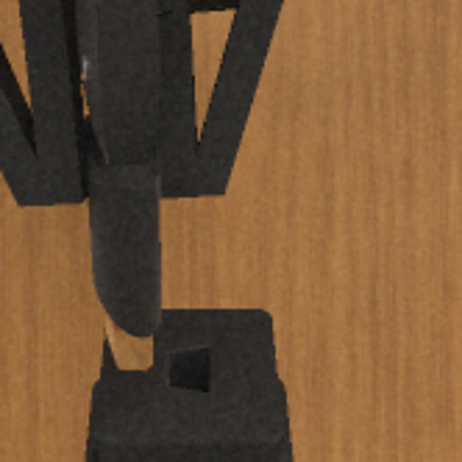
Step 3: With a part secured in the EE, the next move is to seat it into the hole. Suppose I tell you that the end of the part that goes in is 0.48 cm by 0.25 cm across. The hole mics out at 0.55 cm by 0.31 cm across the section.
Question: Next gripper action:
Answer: Turn the part 15° clockwise, as seen from its rear end. Shift the part 4.4 mm right and 1.6 mm away from the camera. Then push it straight in.
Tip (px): (128, 358)
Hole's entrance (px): (189, 367)
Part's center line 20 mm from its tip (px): (118, 96)
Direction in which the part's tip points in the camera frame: [0.00, 0.78, 0.62]
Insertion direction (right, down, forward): [0.00, 0.78, 0.62]
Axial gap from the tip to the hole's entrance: 2.3 mm
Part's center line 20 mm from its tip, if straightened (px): (117, 96)
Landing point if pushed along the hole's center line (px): (130, 382)
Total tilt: 0°
